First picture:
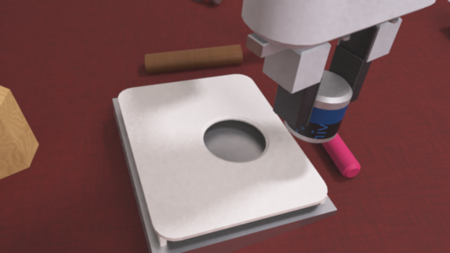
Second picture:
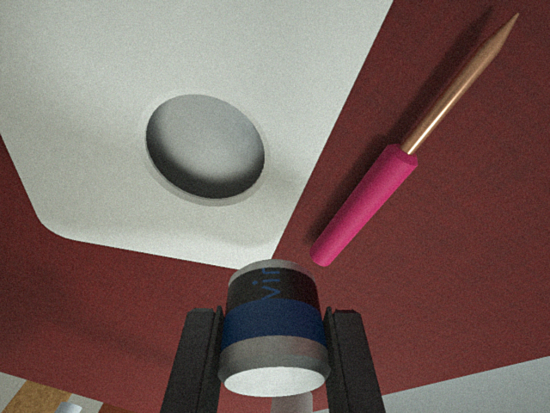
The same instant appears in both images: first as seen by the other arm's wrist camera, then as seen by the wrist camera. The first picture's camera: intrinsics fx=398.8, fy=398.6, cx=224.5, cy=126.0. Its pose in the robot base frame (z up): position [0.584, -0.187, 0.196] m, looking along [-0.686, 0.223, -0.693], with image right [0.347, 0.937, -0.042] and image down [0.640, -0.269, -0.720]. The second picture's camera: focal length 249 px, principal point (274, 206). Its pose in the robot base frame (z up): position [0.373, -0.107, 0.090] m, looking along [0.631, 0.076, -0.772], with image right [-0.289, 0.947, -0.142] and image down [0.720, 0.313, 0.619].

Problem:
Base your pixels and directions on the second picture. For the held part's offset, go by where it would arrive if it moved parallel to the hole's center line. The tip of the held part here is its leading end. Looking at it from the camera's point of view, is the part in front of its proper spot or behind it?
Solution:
behind
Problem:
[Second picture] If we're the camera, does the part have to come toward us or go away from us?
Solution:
toward us
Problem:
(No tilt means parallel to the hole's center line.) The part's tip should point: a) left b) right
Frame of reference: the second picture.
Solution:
b
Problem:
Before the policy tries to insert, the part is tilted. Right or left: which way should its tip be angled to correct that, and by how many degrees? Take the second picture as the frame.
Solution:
Right, 2 degrees
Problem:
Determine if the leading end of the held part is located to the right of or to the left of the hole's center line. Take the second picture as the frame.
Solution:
Right
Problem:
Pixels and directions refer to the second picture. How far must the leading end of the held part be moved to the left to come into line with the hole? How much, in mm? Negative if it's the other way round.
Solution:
29.0
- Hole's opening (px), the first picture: (235, 137)
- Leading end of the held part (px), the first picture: (309, 127)
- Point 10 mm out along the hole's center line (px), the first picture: (236, 125)
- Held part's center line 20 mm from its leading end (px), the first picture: (319, 98)
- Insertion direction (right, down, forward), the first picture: [-0.09, 0.75, 0.65]
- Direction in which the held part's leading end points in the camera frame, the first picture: [-0.12, 0.76, 0.63]
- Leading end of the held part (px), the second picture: (272, 281)
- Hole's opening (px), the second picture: (205, 157)
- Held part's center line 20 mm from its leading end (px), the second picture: (273, 342)
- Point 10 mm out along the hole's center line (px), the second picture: (198, 174)
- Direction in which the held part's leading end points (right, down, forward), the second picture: [-0.03, -0.66, 0.75]
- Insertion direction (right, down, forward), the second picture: [0.01, -0.66, 0.75]
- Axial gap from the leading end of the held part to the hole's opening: 24.7 mm
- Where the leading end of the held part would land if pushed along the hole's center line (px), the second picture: (273, 230)
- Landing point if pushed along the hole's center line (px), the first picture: (300, 158)
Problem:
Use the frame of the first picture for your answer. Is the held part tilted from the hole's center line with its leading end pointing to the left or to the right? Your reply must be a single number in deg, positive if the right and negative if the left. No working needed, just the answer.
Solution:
-1
